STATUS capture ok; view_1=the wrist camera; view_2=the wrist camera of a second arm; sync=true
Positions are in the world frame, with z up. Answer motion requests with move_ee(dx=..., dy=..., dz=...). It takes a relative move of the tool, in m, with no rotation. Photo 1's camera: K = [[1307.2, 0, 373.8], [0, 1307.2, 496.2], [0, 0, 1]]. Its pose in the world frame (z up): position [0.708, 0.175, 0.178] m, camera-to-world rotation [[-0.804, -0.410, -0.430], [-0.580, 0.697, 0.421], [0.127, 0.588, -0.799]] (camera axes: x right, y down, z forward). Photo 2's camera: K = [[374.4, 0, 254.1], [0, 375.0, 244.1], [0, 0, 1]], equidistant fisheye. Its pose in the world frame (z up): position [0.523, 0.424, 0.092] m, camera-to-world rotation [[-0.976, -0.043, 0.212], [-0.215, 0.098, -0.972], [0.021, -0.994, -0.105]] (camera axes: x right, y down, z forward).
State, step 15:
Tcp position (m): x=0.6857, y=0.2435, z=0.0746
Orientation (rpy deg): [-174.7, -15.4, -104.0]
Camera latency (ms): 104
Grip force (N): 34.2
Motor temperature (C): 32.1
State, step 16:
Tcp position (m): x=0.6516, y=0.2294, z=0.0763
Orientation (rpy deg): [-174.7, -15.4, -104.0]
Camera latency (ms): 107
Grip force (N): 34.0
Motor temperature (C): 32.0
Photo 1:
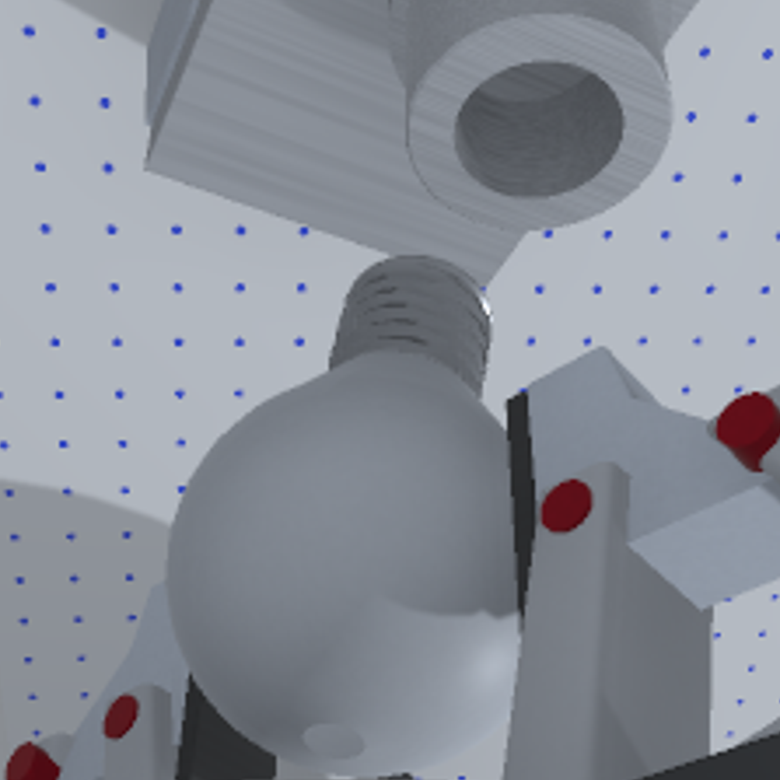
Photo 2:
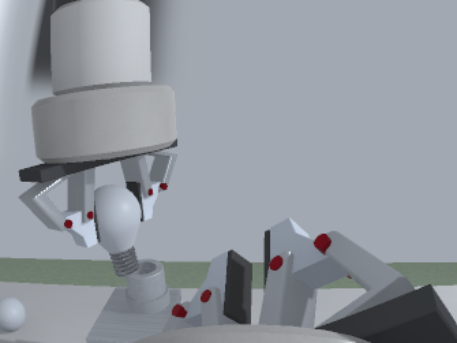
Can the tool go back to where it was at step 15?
move_ee(dx=0.0341, dy=0.0141, dz=-0.0017)

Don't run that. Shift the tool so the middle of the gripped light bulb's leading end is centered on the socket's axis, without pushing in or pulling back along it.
move_ee(dx=0.0008, dy=-0.0204, dz=0.0071)

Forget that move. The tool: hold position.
move_ee(dx=0.0000, dy=0.0000, dz=0.0000)
